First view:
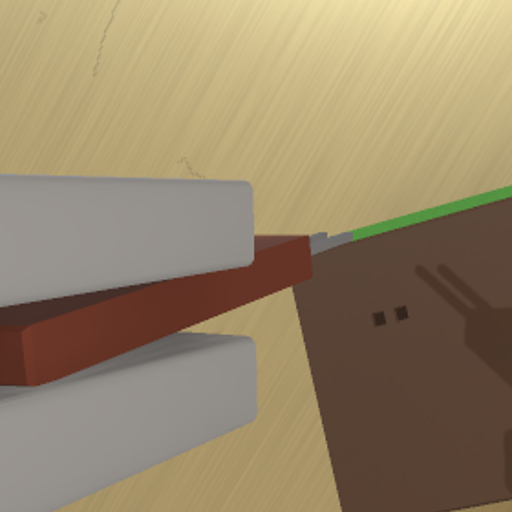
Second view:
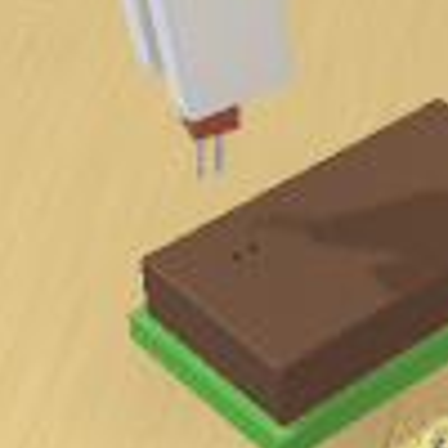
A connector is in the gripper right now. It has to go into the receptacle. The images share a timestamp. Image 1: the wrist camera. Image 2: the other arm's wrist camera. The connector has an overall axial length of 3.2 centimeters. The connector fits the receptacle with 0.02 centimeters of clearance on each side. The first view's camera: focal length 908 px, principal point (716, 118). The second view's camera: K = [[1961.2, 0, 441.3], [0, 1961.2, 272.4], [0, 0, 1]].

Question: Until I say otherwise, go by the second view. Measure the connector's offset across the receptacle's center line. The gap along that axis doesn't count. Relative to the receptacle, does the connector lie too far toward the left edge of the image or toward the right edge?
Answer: It lies too far toward the left edge.

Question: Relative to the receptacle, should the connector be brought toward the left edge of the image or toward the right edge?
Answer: It should be brought toward the right edge.

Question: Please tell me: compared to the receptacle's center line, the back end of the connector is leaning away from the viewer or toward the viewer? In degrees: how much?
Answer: toward, 4°

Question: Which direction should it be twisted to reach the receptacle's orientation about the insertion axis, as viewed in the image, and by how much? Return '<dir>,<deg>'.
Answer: counterclockwise,13

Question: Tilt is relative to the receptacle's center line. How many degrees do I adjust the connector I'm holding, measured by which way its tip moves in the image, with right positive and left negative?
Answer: 5°

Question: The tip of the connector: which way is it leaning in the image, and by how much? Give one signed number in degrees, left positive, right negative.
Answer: 5°

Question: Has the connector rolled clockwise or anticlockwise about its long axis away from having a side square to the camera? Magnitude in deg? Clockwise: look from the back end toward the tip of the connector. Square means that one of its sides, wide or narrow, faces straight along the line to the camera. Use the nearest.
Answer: Hard to tell from this view: probably between 11° anticlockwise and 72° anticlockwise. A closer look or another angle would help.

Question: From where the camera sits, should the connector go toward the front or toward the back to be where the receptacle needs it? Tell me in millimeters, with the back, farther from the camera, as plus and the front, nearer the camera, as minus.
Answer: -7.6 mm
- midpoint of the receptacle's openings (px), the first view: (390, 316)
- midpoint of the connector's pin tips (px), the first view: (336, 236)
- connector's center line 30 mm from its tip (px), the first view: (23, 343)
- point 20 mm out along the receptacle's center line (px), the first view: (231, 369)
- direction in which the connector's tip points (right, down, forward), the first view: [0.19, -0.08, 0.98]
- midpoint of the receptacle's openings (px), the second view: (246, 251)
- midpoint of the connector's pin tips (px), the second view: (209, 174)
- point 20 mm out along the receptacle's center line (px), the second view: (237, 123)
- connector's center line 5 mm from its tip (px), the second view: (210, 144)
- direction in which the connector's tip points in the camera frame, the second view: [-0.11, 0.71, 0.70]
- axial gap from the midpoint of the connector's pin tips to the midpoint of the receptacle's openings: 6.7 mm
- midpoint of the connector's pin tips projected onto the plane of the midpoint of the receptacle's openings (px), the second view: (212, 214)
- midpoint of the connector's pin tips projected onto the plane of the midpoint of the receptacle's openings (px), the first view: (381, 228)

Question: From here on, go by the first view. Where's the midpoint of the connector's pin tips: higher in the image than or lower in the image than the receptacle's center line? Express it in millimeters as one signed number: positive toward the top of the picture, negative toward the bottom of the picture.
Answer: 8.5

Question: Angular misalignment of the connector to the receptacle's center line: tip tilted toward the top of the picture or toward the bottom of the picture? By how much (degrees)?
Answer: up, 6°

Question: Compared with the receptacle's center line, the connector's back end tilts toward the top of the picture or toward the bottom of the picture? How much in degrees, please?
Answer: down, 6°
